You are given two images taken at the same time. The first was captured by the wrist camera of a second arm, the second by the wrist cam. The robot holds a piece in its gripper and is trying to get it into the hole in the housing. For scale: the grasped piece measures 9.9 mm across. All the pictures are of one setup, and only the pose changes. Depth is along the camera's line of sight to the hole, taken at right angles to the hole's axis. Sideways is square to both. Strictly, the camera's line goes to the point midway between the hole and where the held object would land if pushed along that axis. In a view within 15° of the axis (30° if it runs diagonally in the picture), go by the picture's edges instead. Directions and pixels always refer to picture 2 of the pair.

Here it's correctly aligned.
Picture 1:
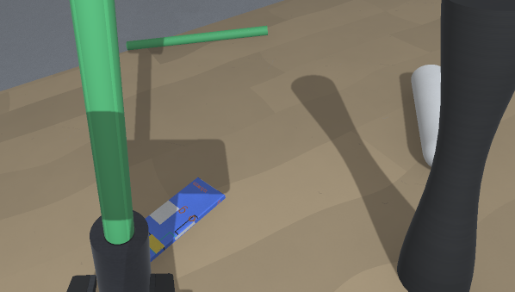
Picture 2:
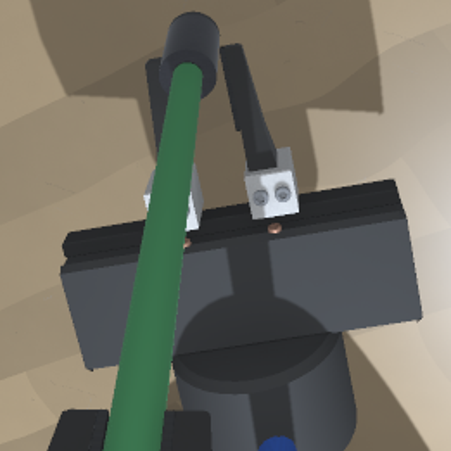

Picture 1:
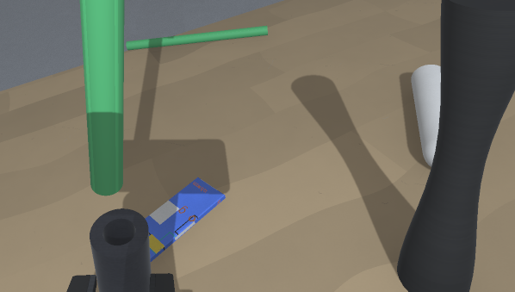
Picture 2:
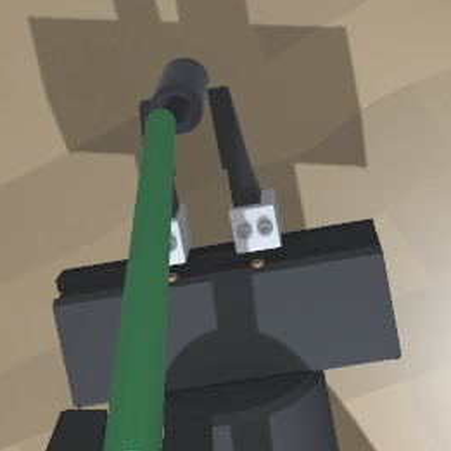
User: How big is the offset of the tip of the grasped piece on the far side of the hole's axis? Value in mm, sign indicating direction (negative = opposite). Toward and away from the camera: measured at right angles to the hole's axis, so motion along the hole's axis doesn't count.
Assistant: -1

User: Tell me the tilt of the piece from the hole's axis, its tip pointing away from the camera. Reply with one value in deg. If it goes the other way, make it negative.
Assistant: 0.0

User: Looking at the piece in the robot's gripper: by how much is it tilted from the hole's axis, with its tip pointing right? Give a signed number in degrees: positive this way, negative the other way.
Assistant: -5.3

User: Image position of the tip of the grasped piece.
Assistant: [160, 122]

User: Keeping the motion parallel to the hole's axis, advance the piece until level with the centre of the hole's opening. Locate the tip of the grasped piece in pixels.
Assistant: [167, 103]

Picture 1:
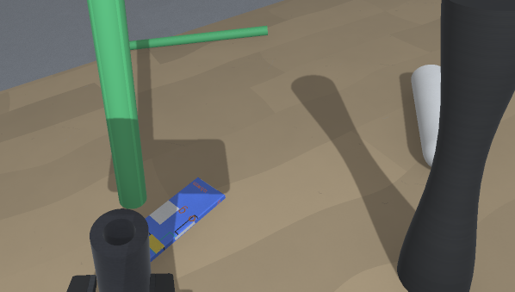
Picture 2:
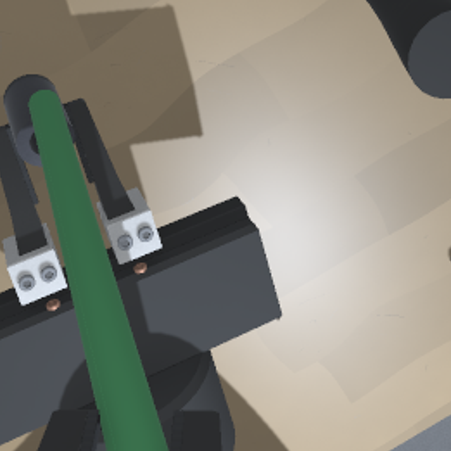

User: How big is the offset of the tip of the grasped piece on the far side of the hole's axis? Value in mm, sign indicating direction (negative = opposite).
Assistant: -14

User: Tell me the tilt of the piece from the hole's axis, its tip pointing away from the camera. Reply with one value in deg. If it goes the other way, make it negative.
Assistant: 2.8

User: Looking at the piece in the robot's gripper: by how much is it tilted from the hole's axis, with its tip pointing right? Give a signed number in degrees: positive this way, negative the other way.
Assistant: 2.5

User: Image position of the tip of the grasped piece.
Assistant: [44, 103]

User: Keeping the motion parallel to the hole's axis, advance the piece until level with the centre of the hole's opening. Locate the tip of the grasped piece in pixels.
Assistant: [44, 102]

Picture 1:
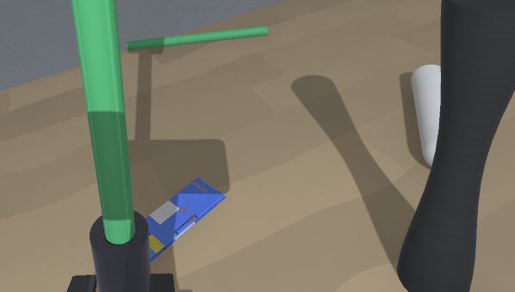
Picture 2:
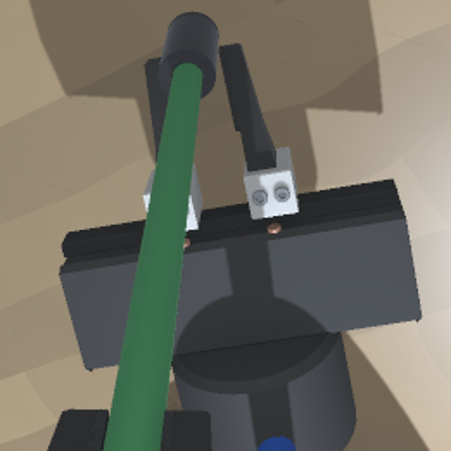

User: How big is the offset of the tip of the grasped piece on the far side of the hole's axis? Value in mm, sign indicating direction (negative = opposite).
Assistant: 0

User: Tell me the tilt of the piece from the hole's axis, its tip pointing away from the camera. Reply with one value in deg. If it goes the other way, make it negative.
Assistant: 0.0

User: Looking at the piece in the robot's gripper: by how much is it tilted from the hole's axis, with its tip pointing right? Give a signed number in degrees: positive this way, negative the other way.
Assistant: 0.0

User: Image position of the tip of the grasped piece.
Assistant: [187, 76]

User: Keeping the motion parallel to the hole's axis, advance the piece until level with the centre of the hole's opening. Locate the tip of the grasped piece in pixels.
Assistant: [187, 76]

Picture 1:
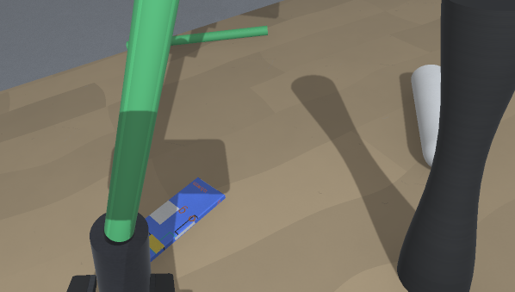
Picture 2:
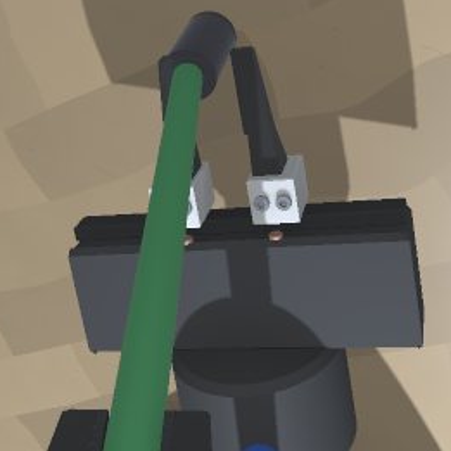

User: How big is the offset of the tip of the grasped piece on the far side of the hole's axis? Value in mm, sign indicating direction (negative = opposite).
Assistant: 0

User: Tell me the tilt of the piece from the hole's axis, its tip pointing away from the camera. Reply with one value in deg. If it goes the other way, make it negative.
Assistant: 5.3

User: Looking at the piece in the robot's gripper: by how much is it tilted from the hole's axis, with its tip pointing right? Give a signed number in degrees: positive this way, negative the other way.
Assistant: -9.0

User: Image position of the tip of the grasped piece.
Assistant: [187, 76]

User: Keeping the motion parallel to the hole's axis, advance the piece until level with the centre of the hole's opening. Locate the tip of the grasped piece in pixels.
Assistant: [188, 74]

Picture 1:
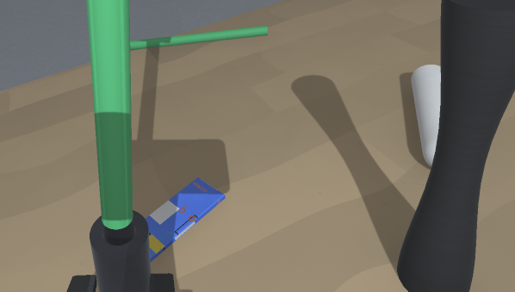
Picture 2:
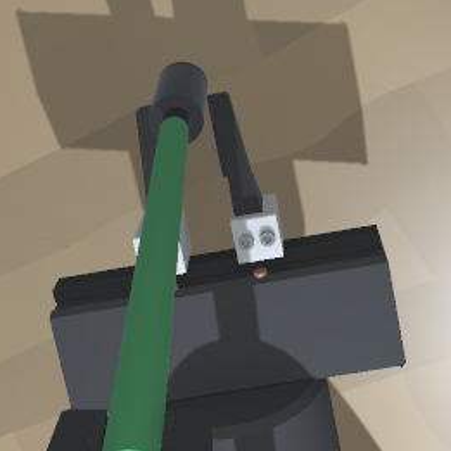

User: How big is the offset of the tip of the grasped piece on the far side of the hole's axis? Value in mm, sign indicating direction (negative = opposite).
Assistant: 0

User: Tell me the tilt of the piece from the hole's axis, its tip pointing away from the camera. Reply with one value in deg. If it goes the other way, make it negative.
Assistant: 3.4

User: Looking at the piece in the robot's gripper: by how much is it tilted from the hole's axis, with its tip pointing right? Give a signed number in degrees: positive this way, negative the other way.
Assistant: -1.3

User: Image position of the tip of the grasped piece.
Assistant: [174, 130]

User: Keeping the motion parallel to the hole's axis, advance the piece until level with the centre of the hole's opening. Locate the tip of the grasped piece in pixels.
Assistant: [175, 121]
